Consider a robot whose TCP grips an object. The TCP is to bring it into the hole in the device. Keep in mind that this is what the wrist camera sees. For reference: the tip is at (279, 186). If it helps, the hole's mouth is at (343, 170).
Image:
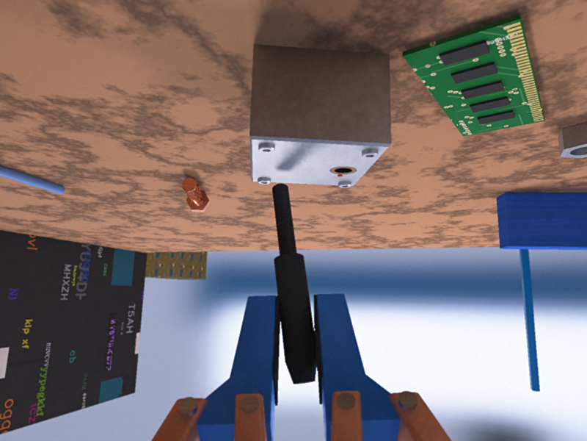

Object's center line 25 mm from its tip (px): (287, 245)
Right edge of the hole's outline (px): (352, 170)
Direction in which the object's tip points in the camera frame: [-0.12, -0.90, 0.43]
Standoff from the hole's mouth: 5 mm
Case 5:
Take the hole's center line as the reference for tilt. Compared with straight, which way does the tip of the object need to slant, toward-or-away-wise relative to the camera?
Toward the camera
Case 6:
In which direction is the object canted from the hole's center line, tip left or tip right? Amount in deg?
Left, 8.7°
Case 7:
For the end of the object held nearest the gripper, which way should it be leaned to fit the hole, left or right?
left
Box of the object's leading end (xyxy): [274, 183, 285, 188]
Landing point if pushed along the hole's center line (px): (280, 173)
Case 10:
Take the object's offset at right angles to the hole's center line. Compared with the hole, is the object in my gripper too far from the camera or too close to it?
It's too far from the camera.
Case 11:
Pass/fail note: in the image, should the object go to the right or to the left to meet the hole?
To the right
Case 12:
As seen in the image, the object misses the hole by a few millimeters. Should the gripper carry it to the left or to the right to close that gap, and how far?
To the right, 24 mm
